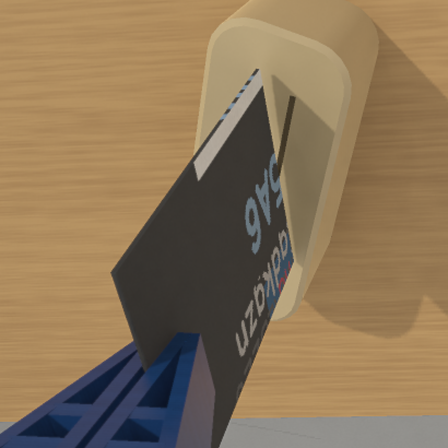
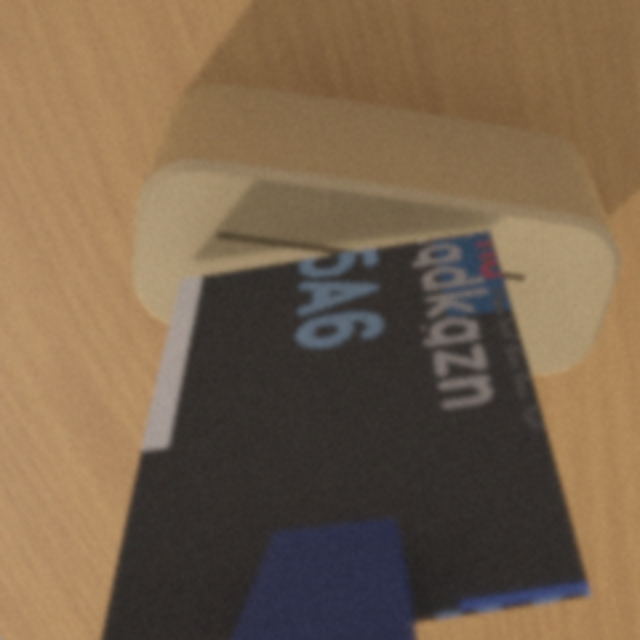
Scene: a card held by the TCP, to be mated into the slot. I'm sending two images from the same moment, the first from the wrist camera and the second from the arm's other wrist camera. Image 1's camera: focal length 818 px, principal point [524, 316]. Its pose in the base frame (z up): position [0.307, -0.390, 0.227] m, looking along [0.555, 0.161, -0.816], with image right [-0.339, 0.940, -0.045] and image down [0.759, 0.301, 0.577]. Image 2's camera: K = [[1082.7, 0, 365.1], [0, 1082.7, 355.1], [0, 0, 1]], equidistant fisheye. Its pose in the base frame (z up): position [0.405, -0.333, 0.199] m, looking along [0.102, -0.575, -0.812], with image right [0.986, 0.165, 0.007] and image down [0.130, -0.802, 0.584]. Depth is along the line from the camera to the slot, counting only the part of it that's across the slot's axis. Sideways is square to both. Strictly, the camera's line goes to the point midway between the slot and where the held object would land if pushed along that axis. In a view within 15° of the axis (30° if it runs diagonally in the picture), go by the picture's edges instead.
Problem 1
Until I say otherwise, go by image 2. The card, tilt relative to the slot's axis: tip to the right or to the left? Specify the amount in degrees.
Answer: Left, 1°

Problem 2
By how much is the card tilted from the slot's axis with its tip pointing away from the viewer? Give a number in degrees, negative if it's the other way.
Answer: +3

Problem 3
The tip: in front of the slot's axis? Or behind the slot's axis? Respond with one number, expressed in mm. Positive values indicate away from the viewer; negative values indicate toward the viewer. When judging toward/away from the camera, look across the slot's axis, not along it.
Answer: -1.2

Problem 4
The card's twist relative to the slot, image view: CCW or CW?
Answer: CCW

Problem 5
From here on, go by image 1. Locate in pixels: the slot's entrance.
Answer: [274, 190]

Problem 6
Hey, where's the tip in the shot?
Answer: [276, 172]

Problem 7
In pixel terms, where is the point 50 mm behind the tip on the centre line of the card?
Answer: [219, 283]

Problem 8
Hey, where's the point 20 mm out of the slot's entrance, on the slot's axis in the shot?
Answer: [249, 228]

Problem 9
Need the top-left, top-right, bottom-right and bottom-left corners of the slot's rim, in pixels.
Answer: [289, 98], [295, 100], [260, 271], [255, 269]

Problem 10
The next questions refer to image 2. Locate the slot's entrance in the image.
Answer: [373, 256]

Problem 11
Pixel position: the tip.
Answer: [334, 255]

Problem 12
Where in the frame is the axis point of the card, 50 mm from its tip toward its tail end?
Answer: [336, 430]

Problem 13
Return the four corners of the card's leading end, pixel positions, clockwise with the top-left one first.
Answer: [188, 277], [482, 230], [482, 235], [190, 281]

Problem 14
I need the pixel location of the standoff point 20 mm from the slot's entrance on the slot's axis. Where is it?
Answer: [374, 320]

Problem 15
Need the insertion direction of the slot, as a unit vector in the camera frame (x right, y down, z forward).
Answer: [-0.01, -0.58, 0.81]

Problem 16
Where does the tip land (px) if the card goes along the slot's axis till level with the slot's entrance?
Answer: [334, 250]

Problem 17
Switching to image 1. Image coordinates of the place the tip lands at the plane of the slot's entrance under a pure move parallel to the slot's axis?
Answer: [279, 168]

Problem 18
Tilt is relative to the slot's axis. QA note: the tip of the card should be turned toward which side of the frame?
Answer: Right

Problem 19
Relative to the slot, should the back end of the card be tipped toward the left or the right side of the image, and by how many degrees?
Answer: Toward the left side, 3 degrees
